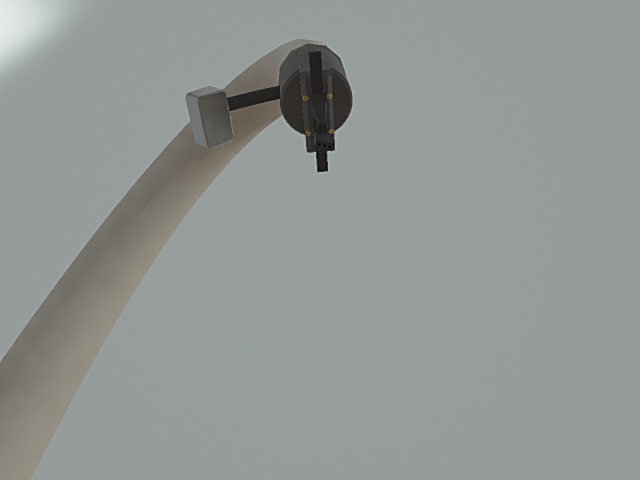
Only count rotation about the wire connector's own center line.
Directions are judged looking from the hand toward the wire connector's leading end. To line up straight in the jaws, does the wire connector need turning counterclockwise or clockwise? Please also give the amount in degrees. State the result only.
clockwise, 17.3°
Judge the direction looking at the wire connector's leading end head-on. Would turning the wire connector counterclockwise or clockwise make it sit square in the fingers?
counterclockwise
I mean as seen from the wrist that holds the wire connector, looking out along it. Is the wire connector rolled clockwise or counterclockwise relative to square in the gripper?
counterclockwise
